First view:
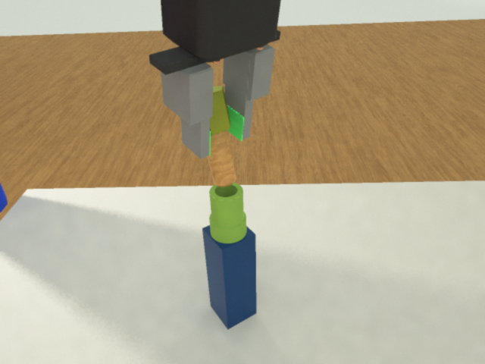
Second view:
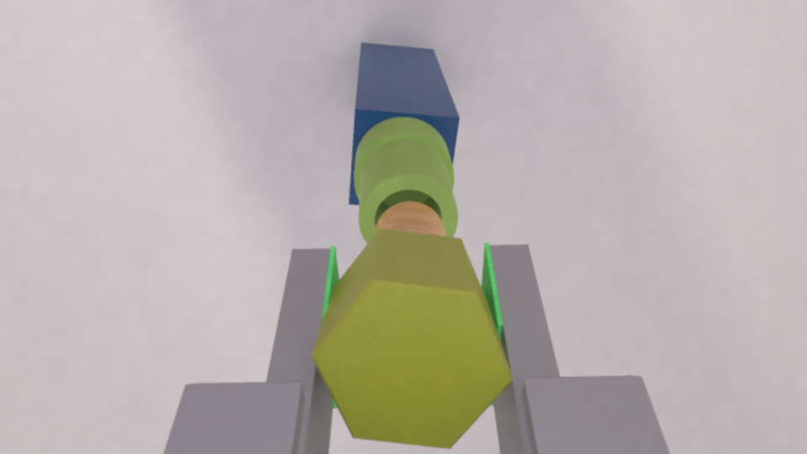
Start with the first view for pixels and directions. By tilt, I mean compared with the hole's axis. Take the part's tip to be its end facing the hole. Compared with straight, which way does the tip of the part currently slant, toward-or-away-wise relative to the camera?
Toward the camera

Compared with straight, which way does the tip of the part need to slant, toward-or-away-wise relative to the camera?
Away from the camera

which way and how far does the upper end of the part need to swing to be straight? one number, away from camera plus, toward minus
-8.3°

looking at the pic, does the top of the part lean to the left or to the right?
left

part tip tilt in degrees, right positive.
8.9
